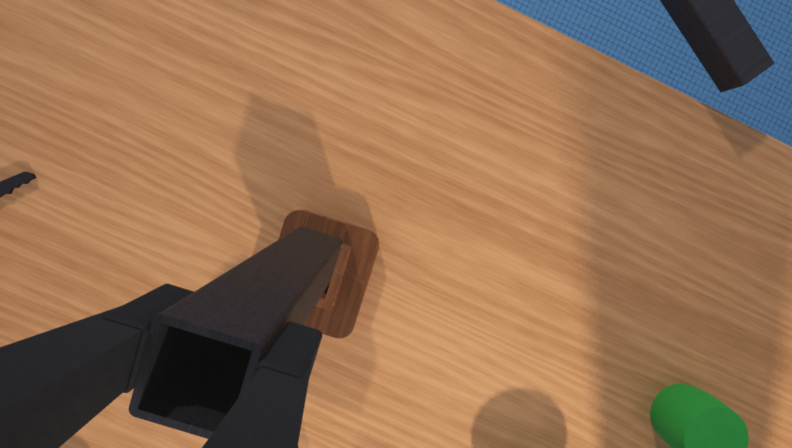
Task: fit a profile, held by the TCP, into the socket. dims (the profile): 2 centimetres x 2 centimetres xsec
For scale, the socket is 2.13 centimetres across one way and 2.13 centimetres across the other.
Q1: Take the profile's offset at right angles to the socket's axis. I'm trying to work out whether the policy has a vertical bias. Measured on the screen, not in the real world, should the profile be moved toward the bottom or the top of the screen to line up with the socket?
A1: Bottom
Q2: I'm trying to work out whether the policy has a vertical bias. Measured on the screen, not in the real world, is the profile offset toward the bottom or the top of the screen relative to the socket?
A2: Top
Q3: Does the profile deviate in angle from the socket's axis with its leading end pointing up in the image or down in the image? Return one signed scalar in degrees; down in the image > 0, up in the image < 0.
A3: -4
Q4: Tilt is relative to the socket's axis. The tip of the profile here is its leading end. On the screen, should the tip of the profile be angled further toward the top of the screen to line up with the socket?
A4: No
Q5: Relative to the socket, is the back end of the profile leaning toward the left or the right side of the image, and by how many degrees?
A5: Toward the left side, 2 degrees
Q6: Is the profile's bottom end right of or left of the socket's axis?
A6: Right
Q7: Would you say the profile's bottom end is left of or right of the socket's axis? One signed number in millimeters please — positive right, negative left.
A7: 5.4
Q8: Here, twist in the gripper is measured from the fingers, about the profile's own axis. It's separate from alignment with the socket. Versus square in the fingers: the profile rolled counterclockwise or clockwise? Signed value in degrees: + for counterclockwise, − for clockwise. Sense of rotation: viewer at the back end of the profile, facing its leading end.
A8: 0
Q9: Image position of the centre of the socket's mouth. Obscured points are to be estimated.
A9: (310, 271)
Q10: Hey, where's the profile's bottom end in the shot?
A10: (314, 254)
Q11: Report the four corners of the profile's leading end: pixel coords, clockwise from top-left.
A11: (298, 225), (343, 239), (329, 283), (285, 269)
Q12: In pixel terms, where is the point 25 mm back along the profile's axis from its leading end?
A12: (303, 265)
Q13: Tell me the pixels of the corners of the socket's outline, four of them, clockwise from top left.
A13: (295, 244), (338, 257), (324, 299), (282, 286)
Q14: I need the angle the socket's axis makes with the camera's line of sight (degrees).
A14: 11
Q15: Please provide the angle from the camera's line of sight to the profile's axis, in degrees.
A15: 13
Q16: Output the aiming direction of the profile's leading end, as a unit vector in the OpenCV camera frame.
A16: [0.00, -0.11, 0.99]
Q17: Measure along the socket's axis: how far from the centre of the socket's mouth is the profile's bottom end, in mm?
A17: Can't tell exactly from nearly end-on: probably 7 to 34 mm. A side view would help.
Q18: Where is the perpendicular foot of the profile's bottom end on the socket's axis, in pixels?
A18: (301, 280)
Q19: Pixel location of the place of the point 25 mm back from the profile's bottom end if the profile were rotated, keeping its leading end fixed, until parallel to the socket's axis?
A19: (306, 261)
